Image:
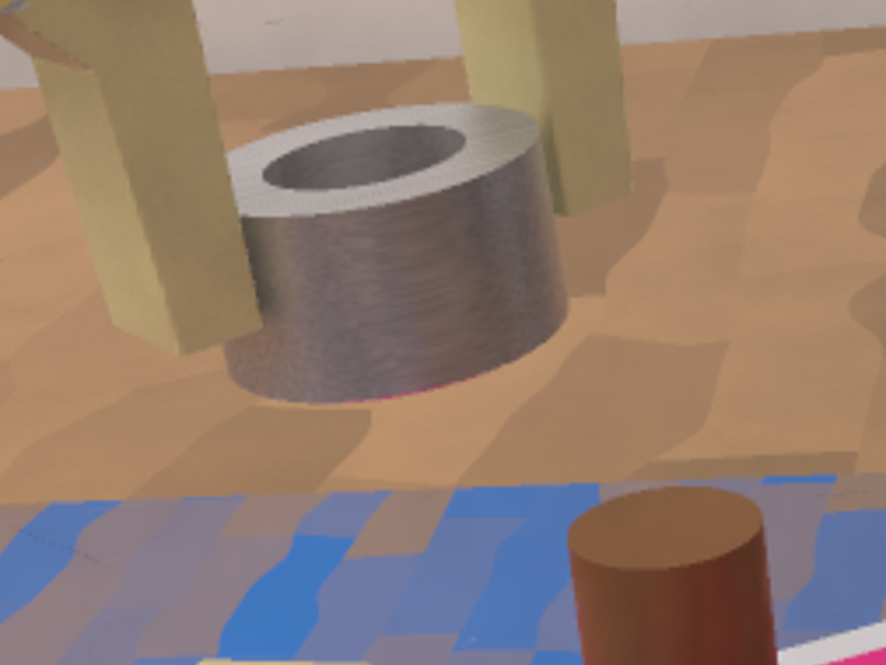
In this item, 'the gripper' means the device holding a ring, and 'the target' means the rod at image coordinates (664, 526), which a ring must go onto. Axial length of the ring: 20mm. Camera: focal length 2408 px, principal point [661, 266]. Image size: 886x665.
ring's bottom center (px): [399, 334]
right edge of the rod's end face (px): [762, 512]
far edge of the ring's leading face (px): [398, 279]
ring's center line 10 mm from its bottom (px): [381, 246]
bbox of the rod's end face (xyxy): [566, 486, 763, 569]
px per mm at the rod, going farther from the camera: 4.4
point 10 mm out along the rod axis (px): [653, 426]
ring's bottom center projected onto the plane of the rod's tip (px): [411, 417]
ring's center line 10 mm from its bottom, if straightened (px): [385, 244]
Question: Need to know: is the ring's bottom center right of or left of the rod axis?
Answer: left
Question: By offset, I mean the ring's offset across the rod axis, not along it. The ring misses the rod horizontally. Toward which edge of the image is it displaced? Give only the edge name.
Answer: left
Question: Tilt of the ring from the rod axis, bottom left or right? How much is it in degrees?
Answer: 2° right
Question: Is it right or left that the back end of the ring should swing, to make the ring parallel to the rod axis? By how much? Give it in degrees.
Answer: 2° right
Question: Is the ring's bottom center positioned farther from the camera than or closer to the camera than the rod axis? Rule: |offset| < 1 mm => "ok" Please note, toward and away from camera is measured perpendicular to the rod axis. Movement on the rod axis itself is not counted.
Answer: farther
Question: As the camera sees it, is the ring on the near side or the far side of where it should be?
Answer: the far side
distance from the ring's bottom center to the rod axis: 44.1 mm
